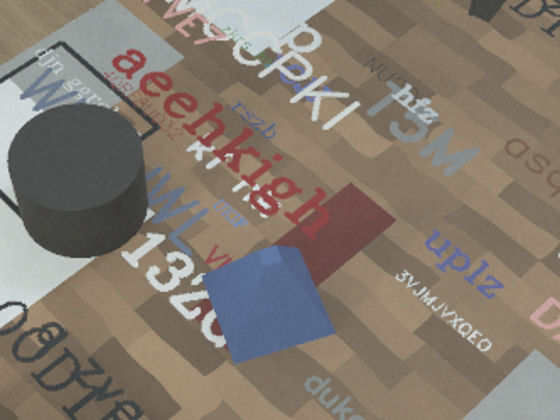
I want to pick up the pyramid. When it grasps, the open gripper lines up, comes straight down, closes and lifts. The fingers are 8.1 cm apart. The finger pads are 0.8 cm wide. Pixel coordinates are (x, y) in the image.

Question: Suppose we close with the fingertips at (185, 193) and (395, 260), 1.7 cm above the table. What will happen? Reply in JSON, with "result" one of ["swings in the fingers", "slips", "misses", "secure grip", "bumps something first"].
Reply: {"result": "misses"}
